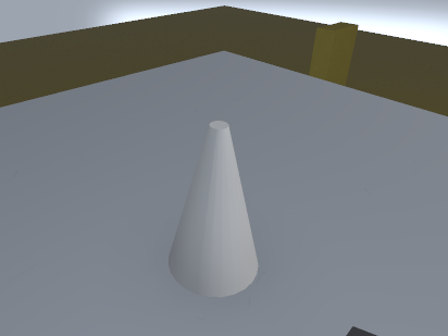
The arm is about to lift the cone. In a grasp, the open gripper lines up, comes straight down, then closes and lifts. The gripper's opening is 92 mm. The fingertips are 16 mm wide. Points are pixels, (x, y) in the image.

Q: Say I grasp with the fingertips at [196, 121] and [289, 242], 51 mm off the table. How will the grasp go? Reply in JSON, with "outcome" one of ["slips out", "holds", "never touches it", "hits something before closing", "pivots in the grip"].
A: {"outcome": "holds"}
